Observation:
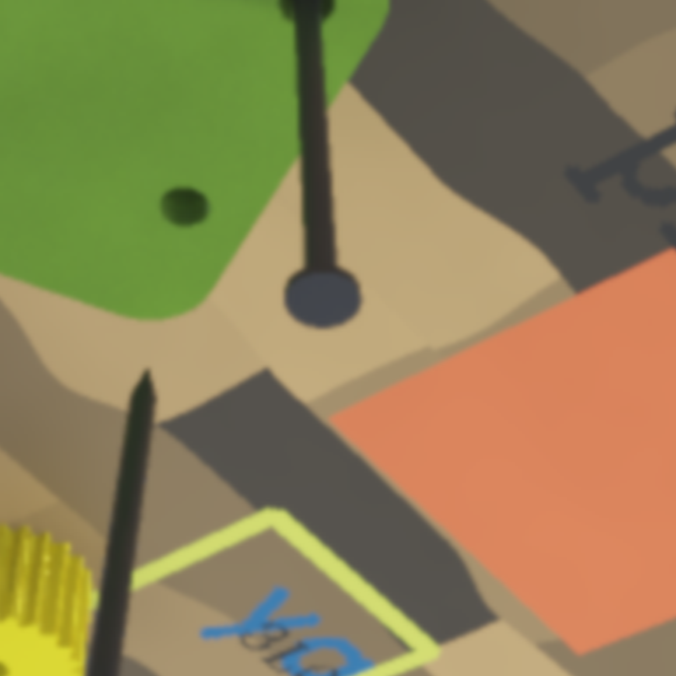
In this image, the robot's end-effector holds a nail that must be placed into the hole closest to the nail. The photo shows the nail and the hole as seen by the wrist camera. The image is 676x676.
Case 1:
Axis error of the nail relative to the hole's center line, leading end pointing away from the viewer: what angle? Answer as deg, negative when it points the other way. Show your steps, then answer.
If it were straight, the nail would be seen about 47° from end-on
It's seen about 42° from end-on
Its rear end leans 47 - 42 = 5° toward the viewer, so its leading end points away from the viewer
=> 5
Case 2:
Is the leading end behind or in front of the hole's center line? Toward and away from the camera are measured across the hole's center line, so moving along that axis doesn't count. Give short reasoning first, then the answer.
Leading end at (147, 369), hole at (184, 207)
Gap along the axis ≈ 21.8 mm
Pushed straight in, it lands at (158, 224)
Its miss has a component of 18.0 px away from the viewer
Scale that way ≈ 6.74 px/mm
Offset = 18.0 / 6.74 = 2.7 mm
=> behind
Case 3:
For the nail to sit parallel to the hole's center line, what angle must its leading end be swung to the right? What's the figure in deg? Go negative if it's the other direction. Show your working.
Leading end at (147, 369)
30 mm back along its center line: (112, 611)
If it were straight, that would be at (127, 635)
The difference has a component of 16.9 px to the left
At about 11.92 px/mm, that's 16.9 / 11.92 = 1.4 mm
Its rear end leans asin(1.4 / 30) = 3° that way, so its leading end points to the right
=> -3
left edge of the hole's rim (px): (158, 206)
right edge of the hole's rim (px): (209, 209)
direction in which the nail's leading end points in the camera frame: [0.08, -0.49, 0.87]
